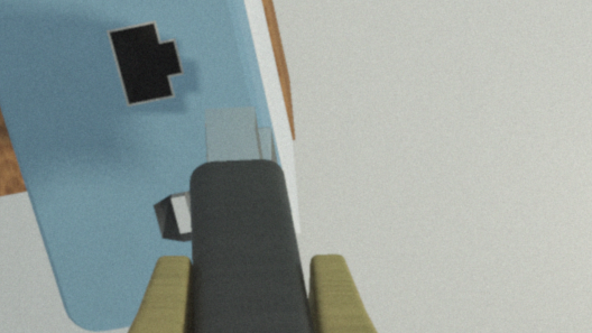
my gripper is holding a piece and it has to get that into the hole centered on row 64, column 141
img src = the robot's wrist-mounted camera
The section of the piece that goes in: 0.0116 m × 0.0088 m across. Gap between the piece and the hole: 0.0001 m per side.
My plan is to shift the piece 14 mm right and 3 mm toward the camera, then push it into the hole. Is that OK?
No. That move goes the wrong way. Tilt the piece's tail end 5.5° left and 5.8° toward the camera, pivoting on its tip. Roll it 11.4° counterclockwise, as seen from its tail end. Shift the piece 14 mm left and 3 mm toward the camera. Then push it straight in.

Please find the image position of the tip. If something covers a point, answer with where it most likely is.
[230, 143]

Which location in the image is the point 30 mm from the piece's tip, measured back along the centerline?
[246, 291]

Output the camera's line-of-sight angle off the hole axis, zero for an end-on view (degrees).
21.8°

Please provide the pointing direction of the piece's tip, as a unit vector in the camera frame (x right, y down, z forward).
[-0.06, -0.42, 0.90]

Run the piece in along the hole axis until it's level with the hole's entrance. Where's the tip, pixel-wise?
[232, 97]

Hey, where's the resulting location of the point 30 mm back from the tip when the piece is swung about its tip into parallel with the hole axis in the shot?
[224, 264]
